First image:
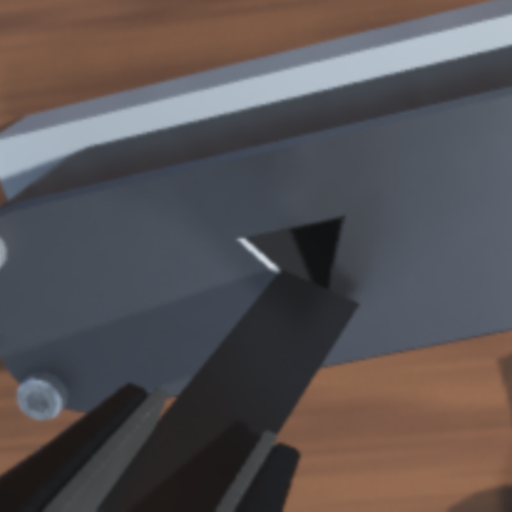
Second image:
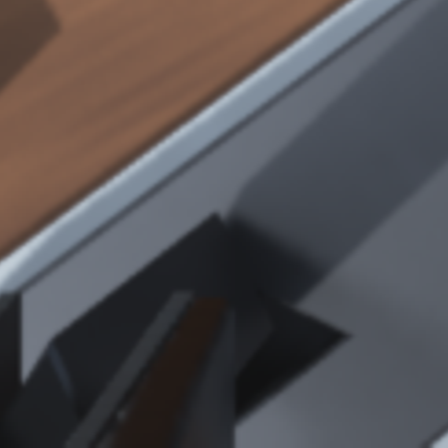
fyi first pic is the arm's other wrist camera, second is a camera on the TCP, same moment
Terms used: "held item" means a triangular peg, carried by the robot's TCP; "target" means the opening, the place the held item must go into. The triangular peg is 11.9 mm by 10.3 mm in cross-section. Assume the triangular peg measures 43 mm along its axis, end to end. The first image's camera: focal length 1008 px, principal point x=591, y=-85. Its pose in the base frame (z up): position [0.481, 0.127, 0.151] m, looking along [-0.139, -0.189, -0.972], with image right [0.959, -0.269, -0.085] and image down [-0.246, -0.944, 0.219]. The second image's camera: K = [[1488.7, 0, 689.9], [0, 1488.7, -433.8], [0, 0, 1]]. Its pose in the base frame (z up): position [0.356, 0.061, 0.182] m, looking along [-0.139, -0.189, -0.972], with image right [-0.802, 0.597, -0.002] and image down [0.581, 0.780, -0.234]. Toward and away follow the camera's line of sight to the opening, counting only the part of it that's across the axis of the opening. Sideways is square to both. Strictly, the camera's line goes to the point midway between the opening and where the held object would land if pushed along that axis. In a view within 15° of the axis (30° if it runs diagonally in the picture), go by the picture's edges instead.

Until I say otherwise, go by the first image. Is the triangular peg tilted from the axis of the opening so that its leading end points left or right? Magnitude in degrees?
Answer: Right, 3°
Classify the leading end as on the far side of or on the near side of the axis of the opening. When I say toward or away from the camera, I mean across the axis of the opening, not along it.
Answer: Far side
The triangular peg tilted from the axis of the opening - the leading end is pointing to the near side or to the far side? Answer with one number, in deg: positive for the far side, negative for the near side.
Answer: 0
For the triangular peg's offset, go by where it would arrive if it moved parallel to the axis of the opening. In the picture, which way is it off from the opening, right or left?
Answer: right
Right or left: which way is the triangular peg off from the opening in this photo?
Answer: It's off to the right.
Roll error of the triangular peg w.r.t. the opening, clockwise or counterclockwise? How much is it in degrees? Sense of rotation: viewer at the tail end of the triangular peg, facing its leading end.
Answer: Clockwise, 37°
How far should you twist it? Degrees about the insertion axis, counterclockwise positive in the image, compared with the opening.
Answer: +37
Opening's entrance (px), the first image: x=302, y=256
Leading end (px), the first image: x=314, y=305
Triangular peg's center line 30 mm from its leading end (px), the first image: x=205, y=460
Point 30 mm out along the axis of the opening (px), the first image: x=202, y=407
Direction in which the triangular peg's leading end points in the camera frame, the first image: [0.13, -0.19, 0.97]
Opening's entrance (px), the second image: x=256, y=347
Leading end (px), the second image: x=212, y=287
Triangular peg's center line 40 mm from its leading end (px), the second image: x=58, y=436
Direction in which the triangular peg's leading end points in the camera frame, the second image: [-0.05, 0.22, 0.97]
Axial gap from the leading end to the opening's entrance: 1.4 mm
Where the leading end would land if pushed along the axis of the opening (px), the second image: x=217, y=284
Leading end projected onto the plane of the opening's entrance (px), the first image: x=317, y=299
